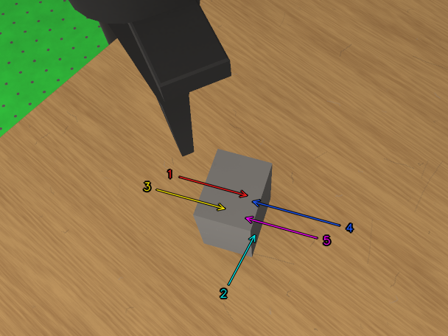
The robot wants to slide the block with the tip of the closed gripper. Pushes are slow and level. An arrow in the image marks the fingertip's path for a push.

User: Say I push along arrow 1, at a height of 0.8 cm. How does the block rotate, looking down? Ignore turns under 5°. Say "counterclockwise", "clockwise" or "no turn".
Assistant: clockwise
